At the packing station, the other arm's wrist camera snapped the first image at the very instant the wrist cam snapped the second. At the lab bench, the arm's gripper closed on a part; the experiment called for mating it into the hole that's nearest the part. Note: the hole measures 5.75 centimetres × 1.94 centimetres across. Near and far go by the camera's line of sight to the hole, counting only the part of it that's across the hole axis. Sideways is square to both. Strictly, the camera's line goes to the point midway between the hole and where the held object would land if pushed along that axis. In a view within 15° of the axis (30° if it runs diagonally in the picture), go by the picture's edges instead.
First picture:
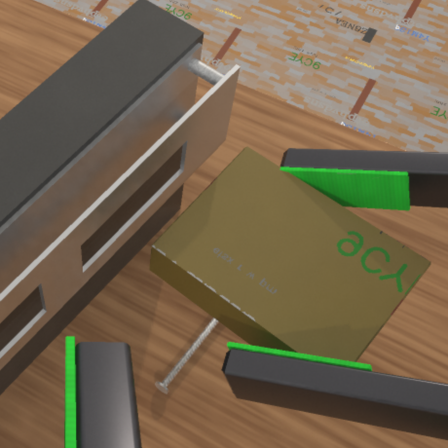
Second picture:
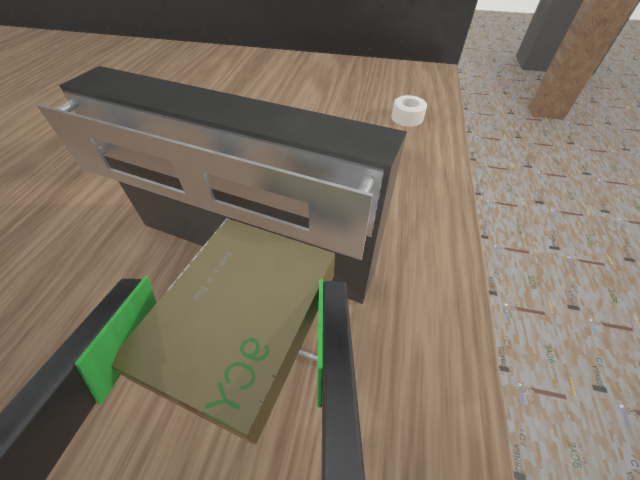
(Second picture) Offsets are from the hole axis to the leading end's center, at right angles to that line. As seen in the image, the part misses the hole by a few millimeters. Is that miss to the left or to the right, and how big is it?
To the right, 22 mm

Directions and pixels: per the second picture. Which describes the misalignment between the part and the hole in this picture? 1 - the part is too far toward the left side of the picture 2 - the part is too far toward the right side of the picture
2

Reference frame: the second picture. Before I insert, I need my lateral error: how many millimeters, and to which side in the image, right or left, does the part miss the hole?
22 mm, right
